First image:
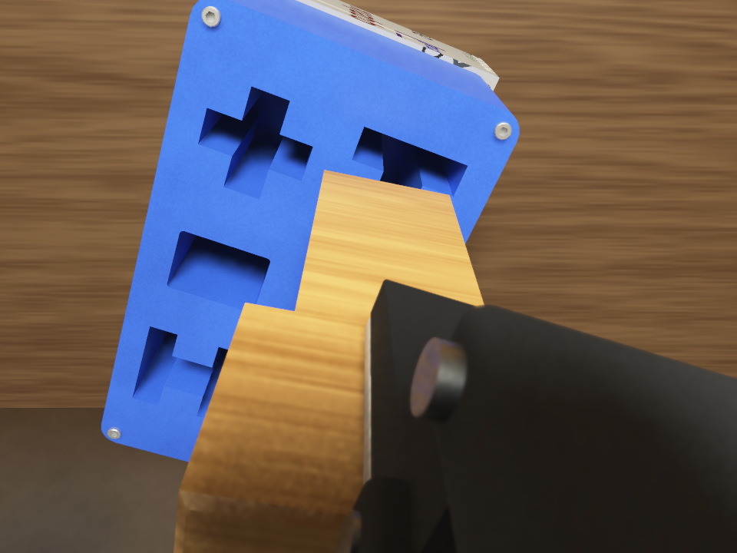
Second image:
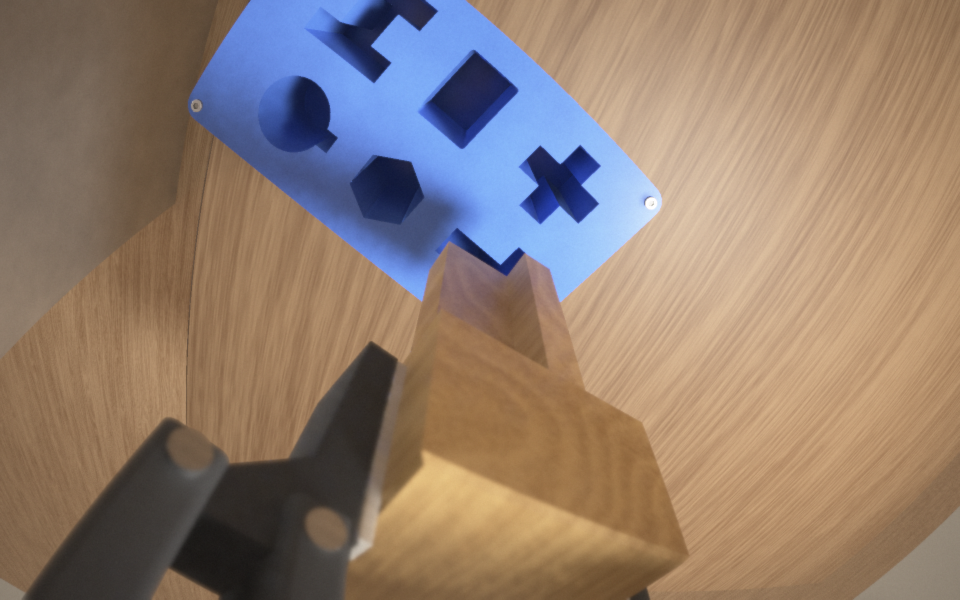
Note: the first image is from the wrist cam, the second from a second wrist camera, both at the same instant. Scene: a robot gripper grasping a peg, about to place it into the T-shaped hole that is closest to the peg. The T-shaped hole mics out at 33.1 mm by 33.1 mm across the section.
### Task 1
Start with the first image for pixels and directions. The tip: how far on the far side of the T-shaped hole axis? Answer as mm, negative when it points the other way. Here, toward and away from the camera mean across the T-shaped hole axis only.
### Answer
1.1
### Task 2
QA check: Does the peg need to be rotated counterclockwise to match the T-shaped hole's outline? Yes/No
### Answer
No
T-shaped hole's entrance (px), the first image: [395, 195]
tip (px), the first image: [374, 239]
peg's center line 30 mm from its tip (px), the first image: [374, 296]
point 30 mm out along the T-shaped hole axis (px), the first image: [399, 237]
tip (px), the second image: [480, 281]
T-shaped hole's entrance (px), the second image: [478, 266]
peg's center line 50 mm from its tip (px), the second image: [480, 370]
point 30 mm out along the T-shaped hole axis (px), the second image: [477, 302]
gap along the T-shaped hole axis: 28.1 mm
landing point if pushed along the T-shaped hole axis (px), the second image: [481, 249]
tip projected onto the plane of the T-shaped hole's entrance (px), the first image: [373, 200]
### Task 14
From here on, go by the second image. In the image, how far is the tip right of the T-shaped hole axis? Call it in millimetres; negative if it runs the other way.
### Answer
1.1
